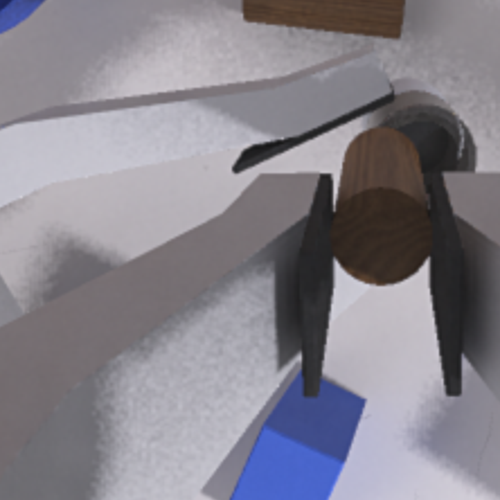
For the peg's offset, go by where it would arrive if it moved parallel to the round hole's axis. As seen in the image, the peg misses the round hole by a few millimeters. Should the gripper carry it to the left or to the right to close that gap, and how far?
To the right, 8.3 mm
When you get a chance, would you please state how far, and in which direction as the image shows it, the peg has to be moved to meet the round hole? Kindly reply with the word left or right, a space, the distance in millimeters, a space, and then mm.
right 8.3 mm
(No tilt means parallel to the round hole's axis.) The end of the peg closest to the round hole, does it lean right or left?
It leans right.
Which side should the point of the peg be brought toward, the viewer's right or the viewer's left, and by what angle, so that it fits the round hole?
The viewer's left, 2.3°
